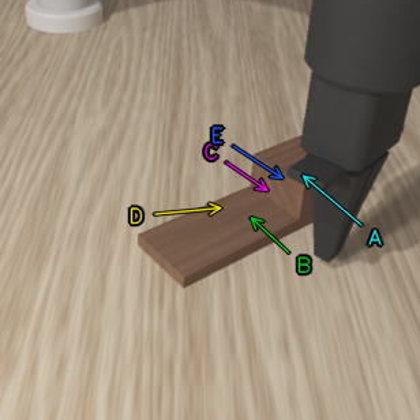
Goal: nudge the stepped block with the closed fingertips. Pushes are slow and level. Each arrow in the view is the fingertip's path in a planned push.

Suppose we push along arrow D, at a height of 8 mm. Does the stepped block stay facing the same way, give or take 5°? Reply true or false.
false
